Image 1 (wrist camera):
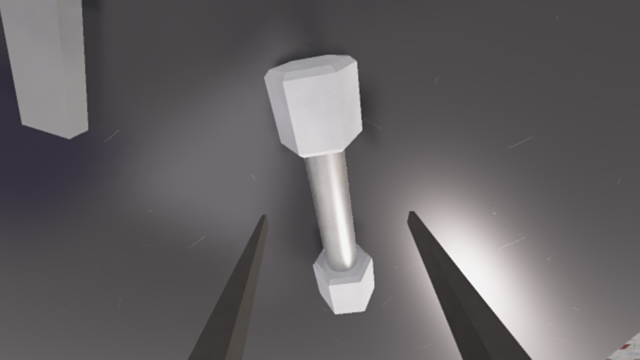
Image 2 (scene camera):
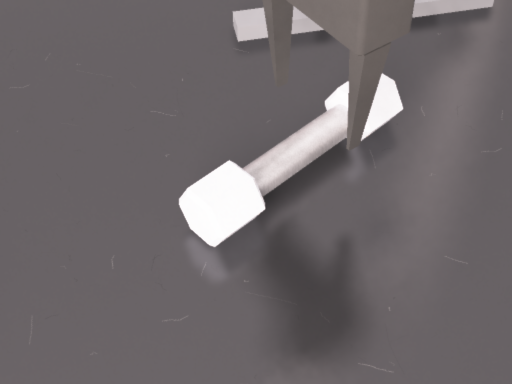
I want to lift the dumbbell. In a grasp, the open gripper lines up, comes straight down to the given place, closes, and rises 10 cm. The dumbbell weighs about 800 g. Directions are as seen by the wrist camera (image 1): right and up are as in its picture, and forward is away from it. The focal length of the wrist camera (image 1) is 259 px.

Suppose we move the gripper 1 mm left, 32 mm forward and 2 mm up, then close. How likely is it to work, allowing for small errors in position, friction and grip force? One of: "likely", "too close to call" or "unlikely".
likely
